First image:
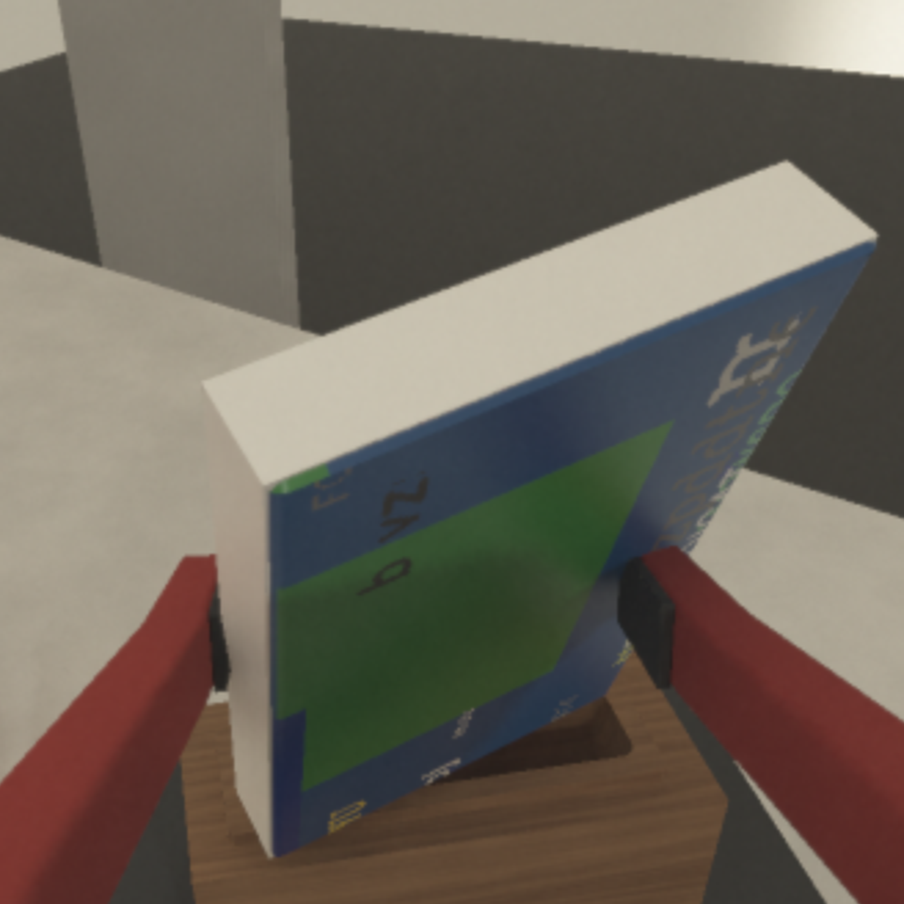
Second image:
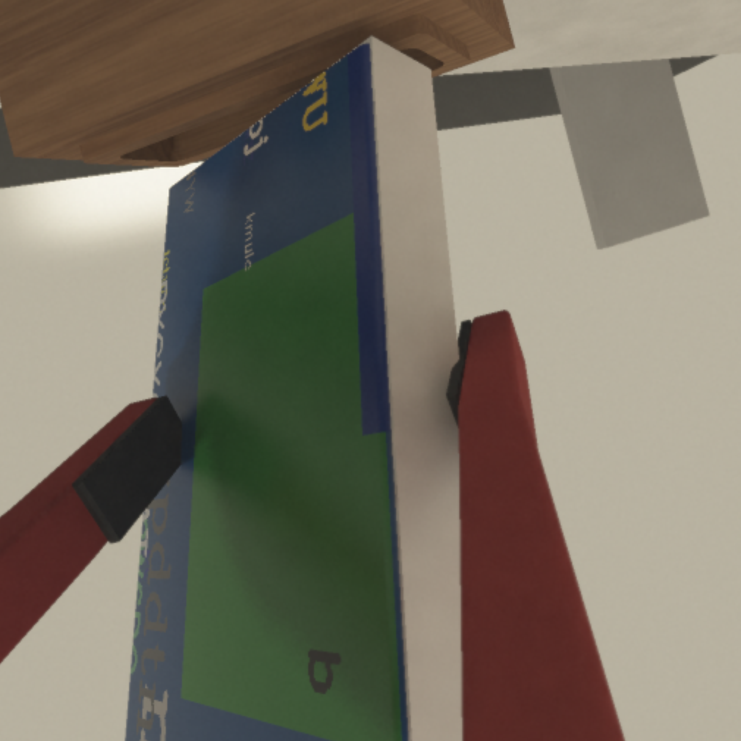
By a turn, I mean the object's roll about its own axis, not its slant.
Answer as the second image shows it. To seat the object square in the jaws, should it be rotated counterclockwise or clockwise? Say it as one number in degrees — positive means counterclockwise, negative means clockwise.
-28

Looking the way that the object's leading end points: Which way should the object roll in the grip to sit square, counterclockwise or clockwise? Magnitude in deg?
28 deg clockwise

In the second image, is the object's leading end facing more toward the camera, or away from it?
Away

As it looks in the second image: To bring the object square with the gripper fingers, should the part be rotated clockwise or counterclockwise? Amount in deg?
28 deg clockwise
